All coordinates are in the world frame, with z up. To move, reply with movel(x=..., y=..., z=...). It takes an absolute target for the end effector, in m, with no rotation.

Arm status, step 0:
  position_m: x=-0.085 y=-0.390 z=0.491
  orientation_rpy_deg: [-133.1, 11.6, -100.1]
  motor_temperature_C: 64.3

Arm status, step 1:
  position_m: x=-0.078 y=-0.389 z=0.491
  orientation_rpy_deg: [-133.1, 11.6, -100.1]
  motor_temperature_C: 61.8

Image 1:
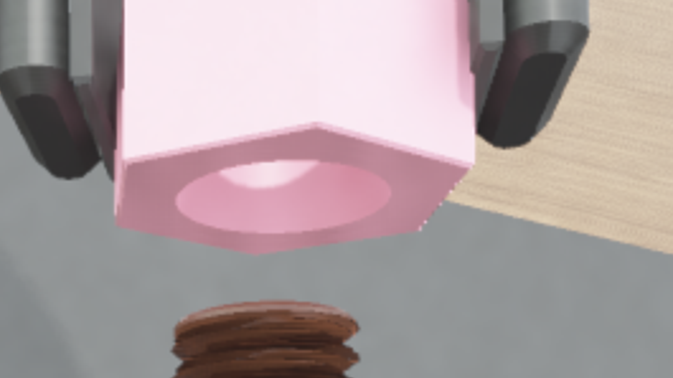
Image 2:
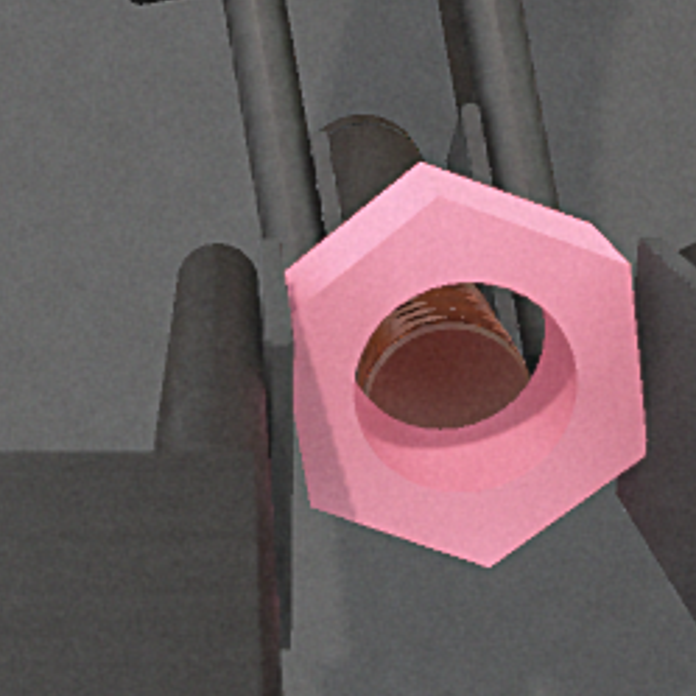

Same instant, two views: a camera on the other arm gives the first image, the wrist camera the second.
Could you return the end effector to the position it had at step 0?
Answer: movel(x=-0.085, y=-0.390, z=0.491)
